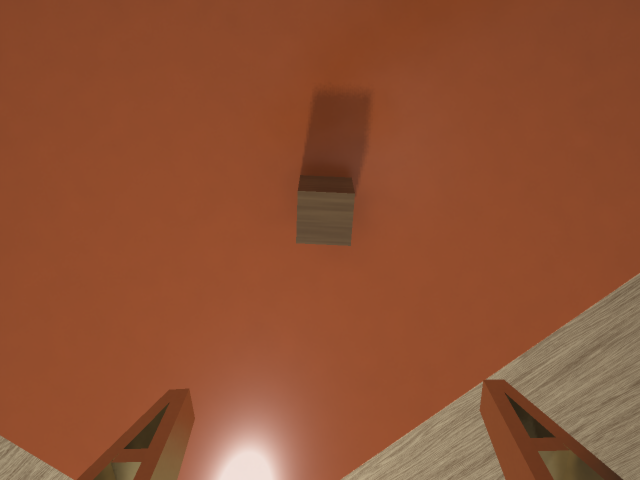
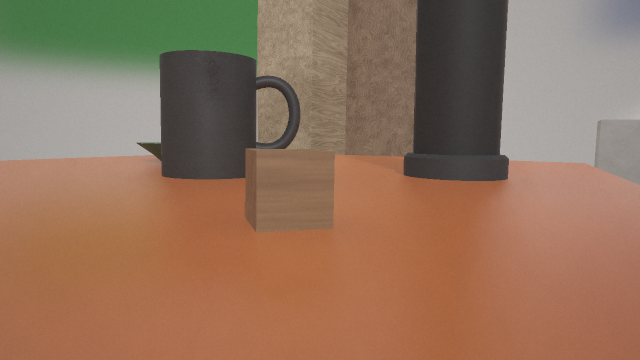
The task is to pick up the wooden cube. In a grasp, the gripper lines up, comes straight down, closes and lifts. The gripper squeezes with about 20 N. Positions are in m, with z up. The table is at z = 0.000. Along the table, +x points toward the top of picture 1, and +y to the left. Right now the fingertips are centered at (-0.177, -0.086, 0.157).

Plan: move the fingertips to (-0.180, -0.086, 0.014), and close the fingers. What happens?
It's held firmly, and lifts cleanly.
